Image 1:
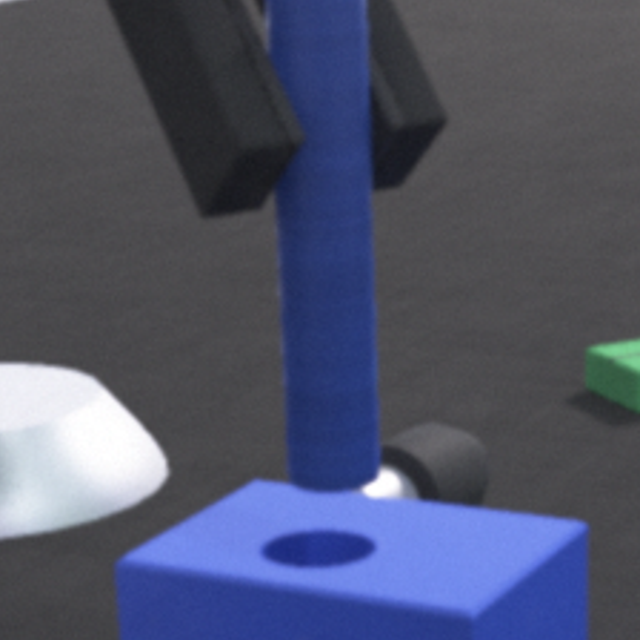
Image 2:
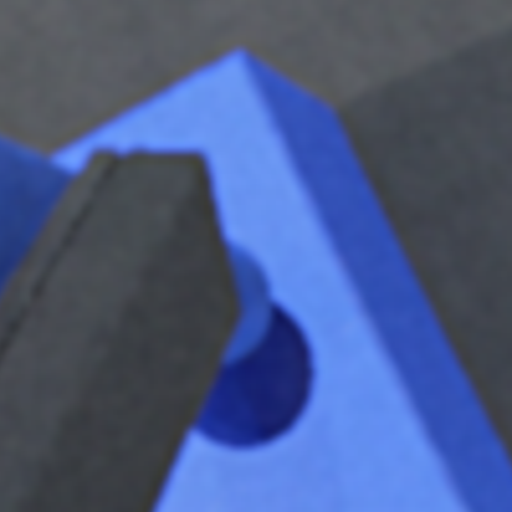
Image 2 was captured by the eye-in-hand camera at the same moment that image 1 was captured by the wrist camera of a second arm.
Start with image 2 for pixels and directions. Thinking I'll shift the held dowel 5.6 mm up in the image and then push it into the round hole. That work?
Not yet. That move goes the wrong way. Shift the held dowel 5.6 mm down in the image. Then guide it straight in.
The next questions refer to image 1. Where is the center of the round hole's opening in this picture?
(318, 548)
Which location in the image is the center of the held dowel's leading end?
(334, 478)
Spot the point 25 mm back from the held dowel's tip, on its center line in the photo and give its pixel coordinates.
(326, 272)
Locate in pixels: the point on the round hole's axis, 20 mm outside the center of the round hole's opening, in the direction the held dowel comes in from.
(312, 391)
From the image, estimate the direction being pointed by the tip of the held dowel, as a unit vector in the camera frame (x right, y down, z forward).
[0.04, 0.91, 0.42]
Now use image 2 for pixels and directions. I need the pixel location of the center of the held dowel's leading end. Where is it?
(212, 300)
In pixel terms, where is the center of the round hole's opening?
(241, 370)
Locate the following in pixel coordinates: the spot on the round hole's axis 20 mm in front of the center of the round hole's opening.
(161, 358)
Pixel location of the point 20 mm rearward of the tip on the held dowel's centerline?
(128, 273)
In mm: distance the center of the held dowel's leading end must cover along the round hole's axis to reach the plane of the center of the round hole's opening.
10.6 mm
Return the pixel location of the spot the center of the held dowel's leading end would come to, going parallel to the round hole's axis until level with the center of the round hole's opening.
(251, 310)
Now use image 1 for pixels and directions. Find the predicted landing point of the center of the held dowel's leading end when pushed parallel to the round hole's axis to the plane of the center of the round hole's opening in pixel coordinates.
(337, 561)
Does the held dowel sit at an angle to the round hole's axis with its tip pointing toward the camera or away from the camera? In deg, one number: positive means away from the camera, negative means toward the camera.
1
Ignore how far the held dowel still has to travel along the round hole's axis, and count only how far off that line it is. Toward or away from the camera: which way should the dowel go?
Away from the camera
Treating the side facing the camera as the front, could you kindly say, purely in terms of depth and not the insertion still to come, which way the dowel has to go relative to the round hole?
Toward the back
